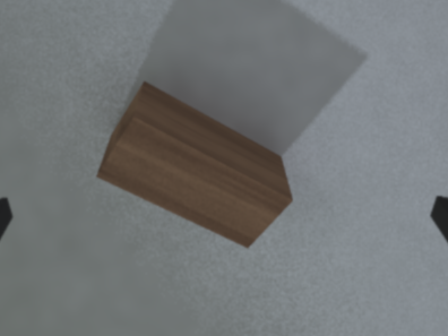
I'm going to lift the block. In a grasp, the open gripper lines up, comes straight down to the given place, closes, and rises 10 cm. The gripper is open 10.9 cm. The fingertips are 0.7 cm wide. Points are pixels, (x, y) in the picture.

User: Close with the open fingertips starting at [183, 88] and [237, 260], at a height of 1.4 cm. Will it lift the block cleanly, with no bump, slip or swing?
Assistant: Yes.
